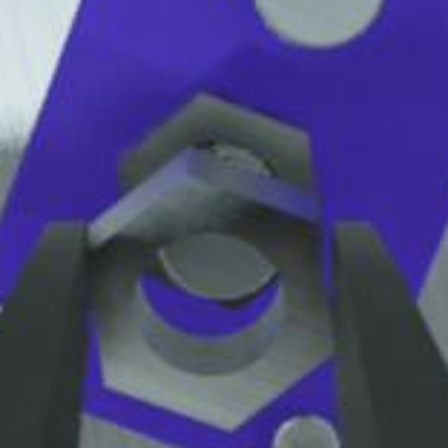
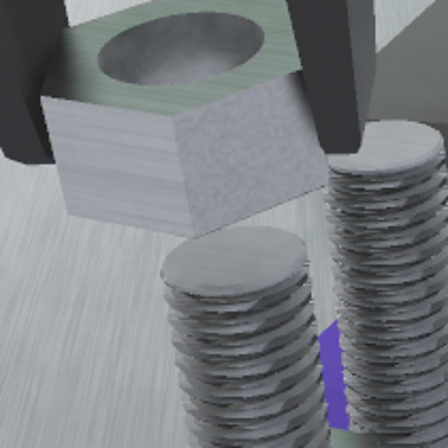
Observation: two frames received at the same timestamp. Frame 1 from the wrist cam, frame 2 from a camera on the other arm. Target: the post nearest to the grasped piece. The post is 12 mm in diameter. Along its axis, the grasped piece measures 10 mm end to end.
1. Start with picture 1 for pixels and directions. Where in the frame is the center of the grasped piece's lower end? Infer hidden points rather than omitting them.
(210, 269)

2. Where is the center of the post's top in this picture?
(221, 237)

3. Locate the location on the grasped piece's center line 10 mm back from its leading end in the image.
(209, 304)

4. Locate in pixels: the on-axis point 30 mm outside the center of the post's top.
(223, 299)

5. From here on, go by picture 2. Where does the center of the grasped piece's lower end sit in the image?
(203, 165)

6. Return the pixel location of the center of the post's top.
(234, 254)

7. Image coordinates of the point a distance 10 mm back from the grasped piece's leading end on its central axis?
(181, 49)

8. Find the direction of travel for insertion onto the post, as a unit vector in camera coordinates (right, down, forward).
[0.05, 0.93, 0.37]

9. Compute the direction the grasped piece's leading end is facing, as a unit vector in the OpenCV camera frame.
[0.06, 0.87, 0.48]

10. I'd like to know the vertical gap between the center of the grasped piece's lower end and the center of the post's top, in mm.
8

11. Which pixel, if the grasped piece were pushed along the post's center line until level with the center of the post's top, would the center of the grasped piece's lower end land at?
(217, 263)

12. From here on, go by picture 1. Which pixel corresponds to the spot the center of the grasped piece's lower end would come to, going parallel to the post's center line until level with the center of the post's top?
(210, 253)

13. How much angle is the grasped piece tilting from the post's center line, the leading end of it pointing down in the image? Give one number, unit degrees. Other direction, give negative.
-7

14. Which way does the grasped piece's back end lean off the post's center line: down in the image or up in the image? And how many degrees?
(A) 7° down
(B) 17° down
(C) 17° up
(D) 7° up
A

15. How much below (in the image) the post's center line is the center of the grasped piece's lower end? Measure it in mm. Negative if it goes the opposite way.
1

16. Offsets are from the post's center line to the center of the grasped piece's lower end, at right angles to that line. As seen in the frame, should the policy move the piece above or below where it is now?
Above

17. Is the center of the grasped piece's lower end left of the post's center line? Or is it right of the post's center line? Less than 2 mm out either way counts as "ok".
ok

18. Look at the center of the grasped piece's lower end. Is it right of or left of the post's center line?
Left
